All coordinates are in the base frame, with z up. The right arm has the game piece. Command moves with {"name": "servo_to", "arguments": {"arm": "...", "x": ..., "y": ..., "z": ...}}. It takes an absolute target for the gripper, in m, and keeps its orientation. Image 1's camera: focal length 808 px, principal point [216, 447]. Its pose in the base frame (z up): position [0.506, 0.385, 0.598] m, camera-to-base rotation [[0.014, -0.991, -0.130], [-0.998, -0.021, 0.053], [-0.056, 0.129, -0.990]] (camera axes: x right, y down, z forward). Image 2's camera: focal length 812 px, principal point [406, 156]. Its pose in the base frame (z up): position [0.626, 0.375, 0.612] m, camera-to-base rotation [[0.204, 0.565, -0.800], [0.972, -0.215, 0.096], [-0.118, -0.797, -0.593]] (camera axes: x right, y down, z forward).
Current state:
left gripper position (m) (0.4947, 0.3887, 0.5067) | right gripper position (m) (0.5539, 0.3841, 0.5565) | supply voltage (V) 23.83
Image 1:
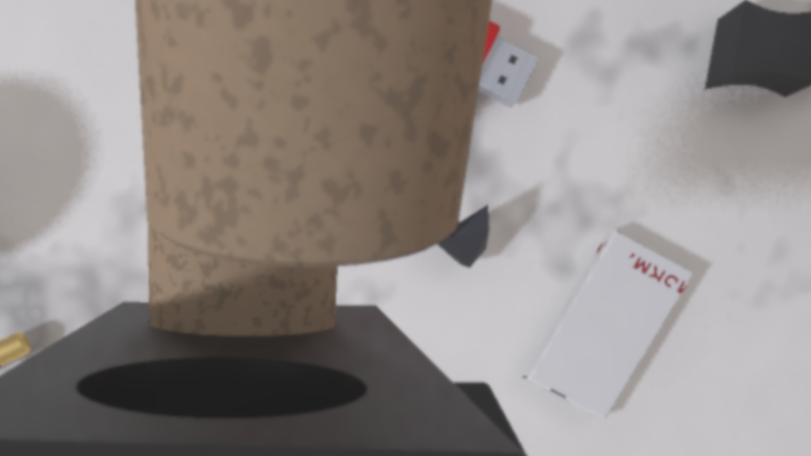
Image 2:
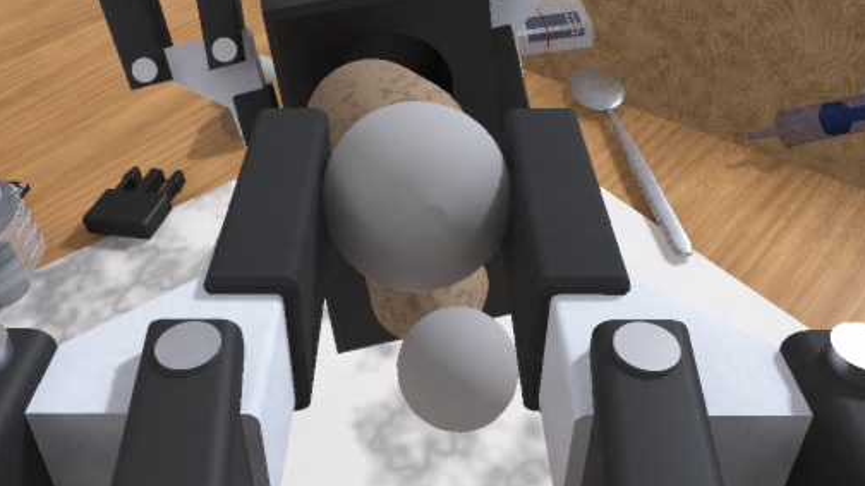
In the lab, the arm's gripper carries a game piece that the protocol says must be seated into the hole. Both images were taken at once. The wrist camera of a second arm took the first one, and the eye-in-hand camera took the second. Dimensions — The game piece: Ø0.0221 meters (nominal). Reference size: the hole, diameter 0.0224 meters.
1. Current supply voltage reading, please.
23.83 V
